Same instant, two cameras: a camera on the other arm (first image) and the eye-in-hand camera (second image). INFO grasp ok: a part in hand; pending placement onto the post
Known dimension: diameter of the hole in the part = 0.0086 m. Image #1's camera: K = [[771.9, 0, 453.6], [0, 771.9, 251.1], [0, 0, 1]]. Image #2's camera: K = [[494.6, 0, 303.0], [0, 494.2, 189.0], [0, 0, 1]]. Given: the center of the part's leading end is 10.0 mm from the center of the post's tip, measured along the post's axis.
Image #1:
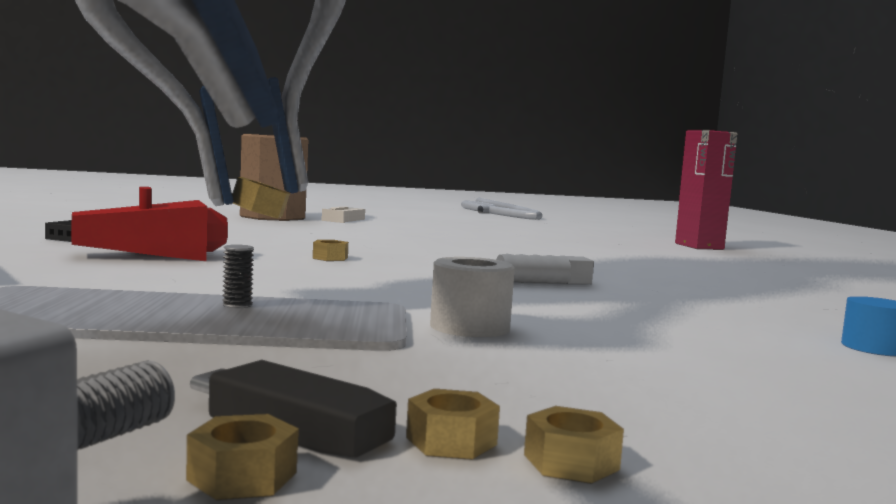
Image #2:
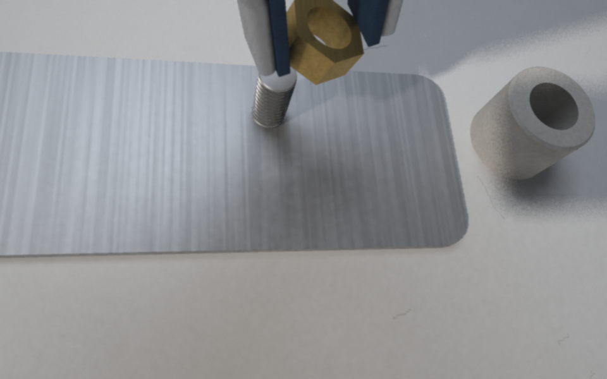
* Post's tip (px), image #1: [238, 246]
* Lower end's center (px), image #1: [256, 210]
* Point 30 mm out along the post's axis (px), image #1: [241, 130]
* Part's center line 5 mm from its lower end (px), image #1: [262, 191]
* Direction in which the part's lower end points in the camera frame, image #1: [-0.33, 0.94, 0.05]
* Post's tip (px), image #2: [278, 74]
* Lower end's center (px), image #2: [311, 51]
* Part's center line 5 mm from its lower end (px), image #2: [324, 34]
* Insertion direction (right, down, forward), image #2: [-0.19, 0.35, 0.92]
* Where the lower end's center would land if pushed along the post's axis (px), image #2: [300, 82]
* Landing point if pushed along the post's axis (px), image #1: [255, 248]
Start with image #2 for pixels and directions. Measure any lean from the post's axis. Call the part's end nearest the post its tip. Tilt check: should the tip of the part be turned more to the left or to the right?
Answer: right
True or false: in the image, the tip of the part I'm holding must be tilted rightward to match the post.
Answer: True
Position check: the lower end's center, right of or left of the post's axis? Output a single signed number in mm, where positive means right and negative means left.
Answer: 4.7
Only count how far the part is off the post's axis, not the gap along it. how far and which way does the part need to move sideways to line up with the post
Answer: 4.7 mm left
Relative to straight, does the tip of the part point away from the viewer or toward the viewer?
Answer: toward
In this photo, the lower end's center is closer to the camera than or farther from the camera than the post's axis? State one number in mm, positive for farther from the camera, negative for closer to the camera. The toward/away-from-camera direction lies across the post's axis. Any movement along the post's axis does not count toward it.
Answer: -0.2
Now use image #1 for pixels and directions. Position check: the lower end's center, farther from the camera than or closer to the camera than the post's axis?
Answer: Closer
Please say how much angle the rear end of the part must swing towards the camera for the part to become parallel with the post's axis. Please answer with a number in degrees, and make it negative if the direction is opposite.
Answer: 0
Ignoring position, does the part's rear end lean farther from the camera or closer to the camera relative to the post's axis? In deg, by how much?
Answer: 0°
